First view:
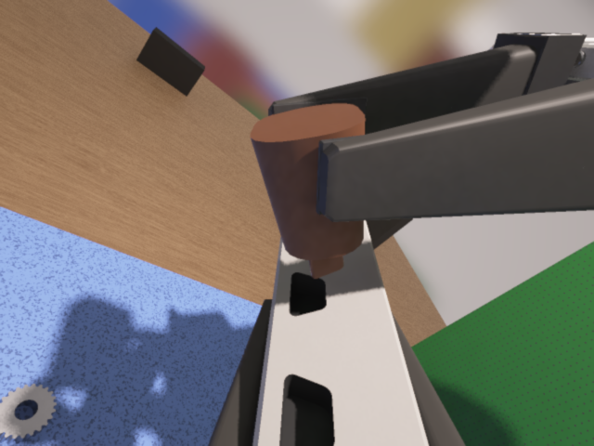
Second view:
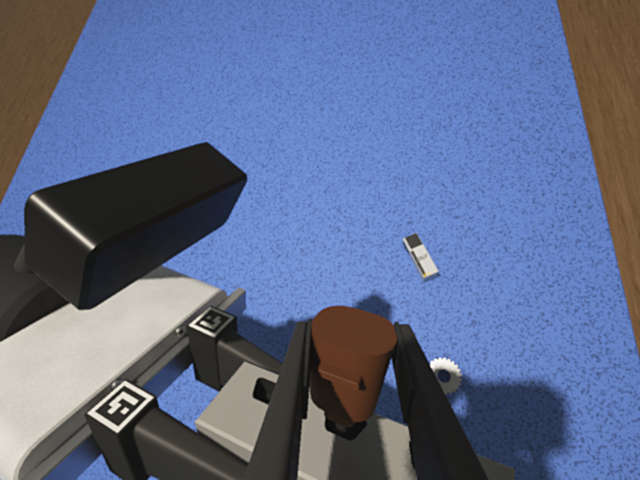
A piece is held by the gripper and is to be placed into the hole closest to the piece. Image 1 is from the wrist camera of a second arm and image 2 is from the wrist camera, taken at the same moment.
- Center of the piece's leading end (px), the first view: (326, 259)
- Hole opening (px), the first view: (308, 292)
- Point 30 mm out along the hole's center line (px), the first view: (311, 195)
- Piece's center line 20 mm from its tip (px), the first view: (315, 187)
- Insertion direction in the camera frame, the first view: [0.00, 0.84, 0.55]
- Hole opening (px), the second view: (342, 423)
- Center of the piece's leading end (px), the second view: (340, 414)
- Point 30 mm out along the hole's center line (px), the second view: (345, 366)
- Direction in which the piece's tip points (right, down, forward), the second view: [-0.10, 0.93, 0.34]
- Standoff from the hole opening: 11.6 mm
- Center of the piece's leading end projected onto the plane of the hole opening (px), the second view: (339, 435)
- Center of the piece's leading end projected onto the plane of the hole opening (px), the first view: (324, 291)
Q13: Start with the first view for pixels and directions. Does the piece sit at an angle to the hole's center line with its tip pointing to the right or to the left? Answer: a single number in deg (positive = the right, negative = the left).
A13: +10
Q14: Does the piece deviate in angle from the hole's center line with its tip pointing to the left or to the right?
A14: Right
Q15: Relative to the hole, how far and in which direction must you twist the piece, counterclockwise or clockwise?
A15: Twist it 2° clockwise.
